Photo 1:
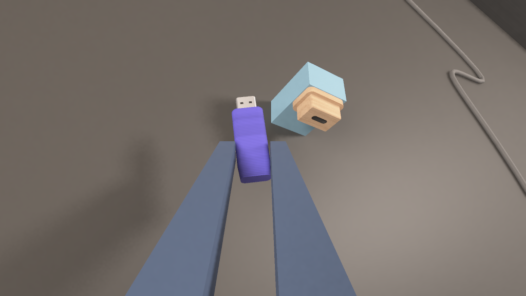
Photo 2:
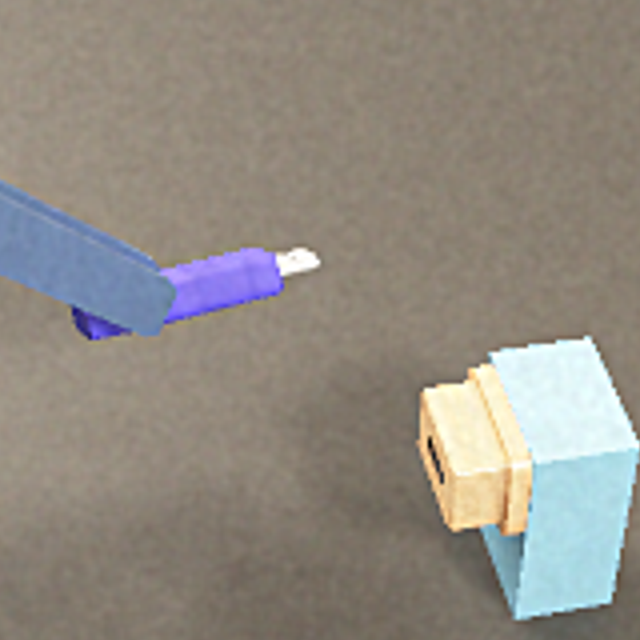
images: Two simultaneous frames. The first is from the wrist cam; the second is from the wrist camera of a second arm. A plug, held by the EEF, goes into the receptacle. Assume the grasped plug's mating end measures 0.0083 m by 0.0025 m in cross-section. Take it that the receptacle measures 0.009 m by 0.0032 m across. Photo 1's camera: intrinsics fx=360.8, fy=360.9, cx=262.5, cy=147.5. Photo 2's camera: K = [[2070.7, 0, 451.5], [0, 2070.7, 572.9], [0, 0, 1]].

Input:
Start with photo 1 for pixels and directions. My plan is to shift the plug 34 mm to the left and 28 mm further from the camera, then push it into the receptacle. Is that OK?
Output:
Not yet. That move goes the wrong way. Swing the plug's back end 7.5 degrees to the left and 5.7 degrees nearer to the camera, pivoting on its leading end. Twist it 30.9 degrees clockwise, as seen from its back end. Shift the plug 34 mm to the right and 28 mm further from the camera. Then slide it straight in.
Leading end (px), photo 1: (245, 98)
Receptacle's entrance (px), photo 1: (319, 119)
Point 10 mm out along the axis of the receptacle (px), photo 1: (320, 136)
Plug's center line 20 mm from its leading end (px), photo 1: (250, 138)
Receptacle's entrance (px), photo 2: (435, 459)
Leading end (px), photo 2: (310, 258)
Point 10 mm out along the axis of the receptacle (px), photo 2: (370, 470)
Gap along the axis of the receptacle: 9 mm
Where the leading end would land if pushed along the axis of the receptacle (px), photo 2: (366, 251)
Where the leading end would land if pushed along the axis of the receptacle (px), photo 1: (246, 82)
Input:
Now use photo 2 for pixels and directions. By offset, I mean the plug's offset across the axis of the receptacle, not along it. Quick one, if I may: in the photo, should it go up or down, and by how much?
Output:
Down, 33 mm
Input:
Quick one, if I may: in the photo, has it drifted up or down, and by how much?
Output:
Up, 33 mm
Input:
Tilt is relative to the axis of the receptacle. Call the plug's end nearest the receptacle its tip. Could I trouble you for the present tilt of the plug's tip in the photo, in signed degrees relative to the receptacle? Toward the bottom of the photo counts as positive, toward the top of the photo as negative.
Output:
-6.9°
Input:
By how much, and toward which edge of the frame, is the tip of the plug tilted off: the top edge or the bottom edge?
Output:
6.9° toward the top edge
